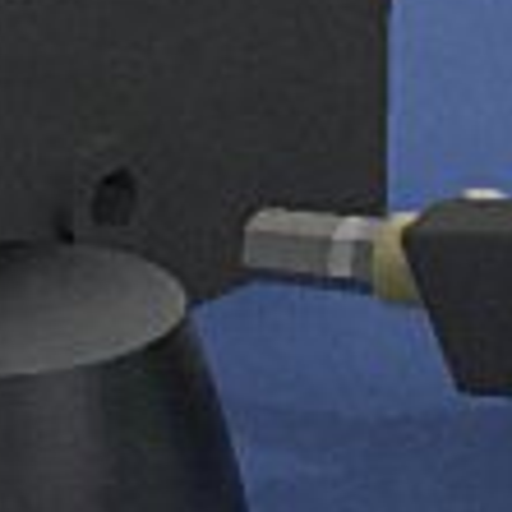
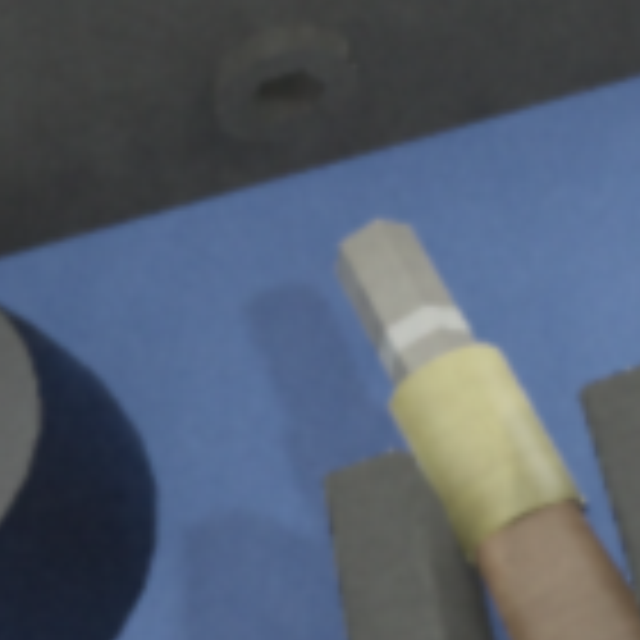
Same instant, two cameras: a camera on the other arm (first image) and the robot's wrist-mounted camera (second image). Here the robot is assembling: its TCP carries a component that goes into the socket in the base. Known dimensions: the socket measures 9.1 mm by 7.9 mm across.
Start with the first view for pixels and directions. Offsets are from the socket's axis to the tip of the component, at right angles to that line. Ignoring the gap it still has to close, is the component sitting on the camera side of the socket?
No
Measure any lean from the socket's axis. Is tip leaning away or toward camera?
toward
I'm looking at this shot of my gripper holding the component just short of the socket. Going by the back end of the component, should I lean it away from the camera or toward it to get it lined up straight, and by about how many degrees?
Toward the camera, 7°
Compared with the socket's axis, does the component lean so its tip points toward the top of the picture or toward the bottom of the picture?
down
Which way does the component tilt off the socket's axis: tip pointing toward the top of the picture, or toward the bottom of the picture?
down
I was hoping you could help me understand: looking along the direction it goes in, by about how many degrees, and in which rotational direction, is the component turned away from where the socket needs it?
15° counterclockwise
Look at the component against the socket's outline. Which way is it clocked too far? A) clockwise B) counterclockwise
B
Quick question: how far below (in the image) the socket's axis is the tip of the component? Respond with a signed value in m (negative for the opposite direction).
+0.0003
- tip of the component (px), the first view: [258, 245]
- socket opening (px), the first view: [114, 202]
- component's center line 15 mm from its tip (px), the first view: [369, 257]
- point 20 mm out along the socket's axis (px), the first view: [238, 237]
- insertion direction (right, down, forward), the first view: [-0.77, -0.25, 0.59]
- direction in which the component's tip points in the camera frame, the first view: [-0.86, -0.12, 0.50]
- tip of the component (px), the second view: [370, 246]
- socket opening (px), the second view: [285, 97]
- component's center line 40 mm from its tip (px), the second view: [545, 565]
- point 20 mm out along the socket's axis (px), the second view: [328, 251]
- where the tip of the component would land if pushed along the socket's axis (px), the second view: [327, 98]
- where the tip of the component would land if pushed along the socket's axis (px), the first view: [138, 211]
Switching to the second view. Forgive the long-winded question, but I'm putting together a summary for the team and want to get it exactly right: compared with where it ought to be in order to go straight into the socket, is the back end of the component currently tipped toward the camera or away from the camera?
Toward
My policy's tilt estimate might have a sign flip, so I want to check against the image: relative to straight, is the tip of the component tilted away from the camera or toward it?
The tip is tilted away from the camera.
